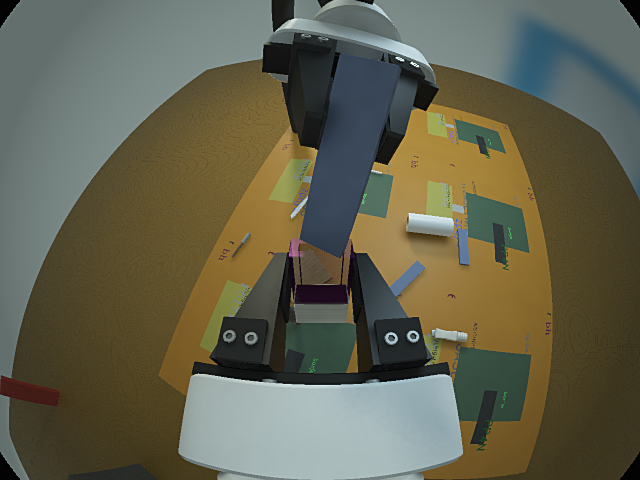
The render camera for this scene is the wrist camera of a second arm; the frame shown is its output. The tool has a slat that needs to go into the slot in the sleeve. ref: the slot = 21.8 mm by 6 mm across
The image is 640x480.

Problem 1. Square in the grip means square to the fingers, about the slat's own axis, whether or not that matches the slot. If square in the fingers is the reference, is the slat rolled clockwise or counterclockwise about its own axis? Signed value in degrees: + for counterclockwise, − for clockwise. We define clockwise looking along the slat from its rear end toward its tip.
-26
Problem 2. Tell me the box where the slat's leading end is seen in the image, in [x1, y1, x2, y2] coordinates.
[299, 234, 344, 258]
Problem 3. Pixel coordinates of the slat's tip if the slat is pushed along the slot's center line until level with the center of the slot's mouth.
(321, 250)
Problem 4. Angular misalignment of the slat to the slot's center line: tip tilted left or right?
left
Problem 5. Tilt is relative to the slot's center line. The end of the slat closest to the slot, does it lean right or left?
It leans left.
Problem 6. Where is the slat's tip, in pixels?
(321, 246)
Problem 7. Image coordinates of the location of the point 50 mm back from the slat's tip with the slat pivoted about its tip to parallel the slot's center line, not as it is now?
(321, 137)
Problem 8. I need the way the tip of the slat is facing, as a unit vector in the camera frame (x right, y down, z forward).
[-0.20, 0.79, 0.58]
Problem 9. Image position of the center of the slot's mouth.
(321, 247)
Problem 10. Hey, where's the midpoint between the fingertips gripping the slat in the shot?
(351, 140)
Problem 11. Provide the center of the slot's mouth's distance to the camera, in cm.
11.4 cm
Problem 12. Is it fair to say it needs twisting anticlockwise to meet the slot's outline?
Yes
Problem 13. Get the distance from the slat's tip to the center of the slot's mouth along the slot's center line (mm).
2.3 mm
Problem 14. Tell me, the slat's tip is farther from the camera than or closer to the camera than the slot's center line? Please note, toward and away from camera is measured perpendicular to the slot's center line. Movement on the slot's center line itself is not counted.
closer
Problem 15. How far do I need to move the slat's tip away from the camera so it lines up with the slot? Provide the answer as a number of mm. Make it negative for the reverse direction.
2.2
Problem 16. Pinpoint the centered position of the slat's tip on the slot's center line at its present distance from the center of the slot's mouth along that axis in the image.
(321, 243)
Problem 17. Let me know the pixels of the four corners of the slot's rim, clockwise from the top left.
(299, 243), (343, 243), (344, 251), (298, 250)
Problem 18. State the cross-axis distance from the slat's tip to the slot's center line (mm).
2.3 mm
